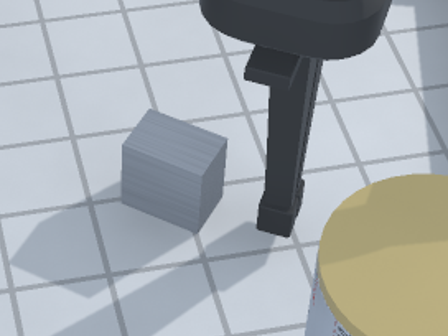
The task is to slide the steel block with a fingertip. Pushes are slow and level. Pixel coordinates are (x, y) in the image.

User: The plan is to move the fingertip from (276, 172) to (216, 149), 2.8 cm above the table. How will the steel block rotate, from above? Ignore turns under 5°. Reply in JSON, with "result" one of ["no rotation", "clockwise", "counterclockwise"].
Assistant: {"result": "counterclockwise"}
